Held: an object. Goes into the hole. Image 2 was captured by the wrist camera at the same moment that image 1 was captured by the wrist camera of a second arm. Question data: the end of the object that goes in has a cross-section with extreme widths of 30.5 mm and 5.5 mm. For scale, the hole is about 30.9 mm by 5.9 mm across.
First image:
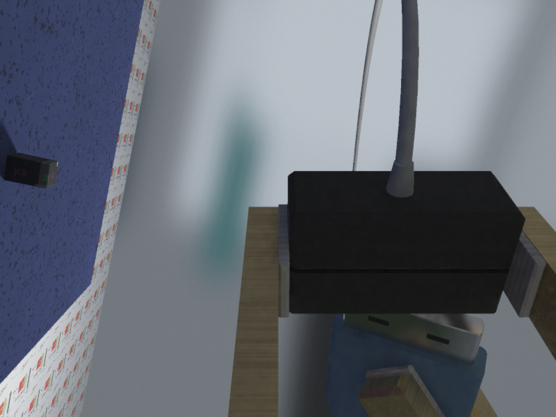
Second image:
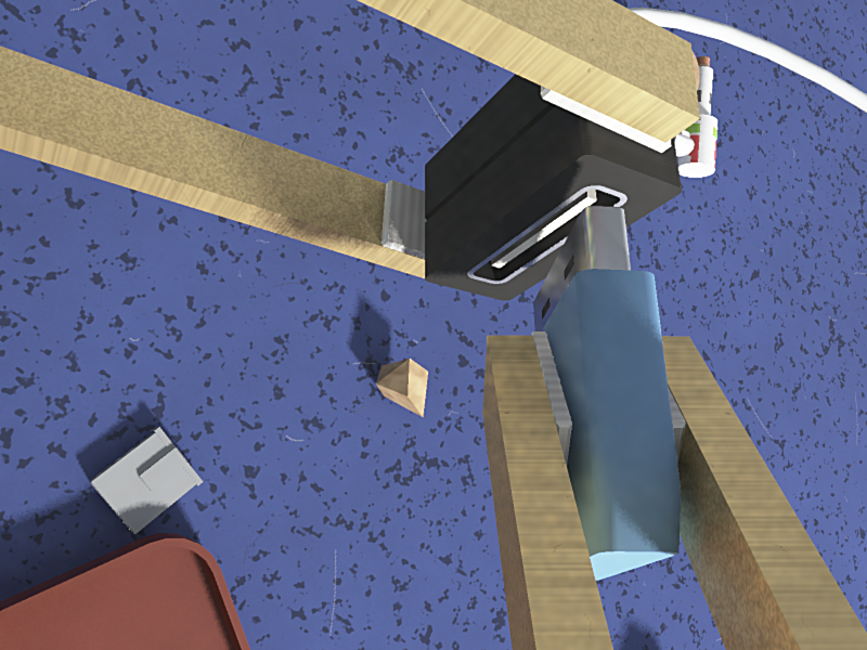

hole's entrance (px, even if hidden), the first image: (385, 284)
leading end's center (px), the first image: (413, 306)
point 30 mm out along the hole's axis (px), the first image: (371, 375)
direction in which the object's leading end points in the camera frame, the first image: [0.00, -0.84, -0.55]
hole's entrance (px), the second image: (540, 239)
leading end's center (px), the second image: (573, 260)
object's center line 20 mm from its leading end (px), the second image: (584, 393)
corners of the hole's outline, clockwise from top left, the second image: (470, 274), (591, 187), (624, 198), (499, 282)
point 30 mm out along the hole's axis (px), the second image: (552, 428)
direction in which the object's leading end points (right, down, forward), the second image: [0.00, -0.92, 0.39]
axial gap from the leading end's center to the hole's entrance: 6.7 mm
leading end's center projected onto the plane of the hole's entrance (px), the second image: (570, 220)
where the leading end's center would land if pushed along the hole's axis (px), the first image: (417, 284)

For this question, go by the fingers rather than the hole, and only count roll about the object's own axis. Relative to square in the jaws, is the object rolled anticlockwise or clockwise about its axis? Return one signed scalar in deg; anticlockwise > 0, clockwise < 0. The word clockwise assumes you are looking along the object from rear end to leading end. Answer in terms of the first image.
-4

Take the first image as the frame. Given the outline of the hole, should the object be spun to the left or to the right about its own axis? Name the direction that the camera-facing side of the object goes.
right

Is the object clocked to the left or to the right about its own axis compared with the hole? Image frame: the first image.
left

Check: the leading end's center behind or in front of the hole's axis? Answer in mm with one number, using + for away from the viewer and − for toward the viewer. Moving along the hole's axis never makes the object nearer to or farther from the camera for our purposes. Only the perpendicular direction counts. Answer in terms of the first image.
2.3

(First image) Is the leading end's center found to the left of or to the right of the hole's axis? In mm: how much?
6.7 mm right

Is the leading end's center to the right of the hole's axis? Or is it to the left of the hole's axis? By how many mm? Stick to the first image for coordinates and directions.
6.7 mm right

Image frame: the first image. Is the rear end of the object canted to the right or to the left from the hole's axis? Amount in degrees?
0°

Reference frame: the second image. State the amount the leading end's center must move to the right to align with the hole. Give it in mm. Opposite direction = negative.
-4.6
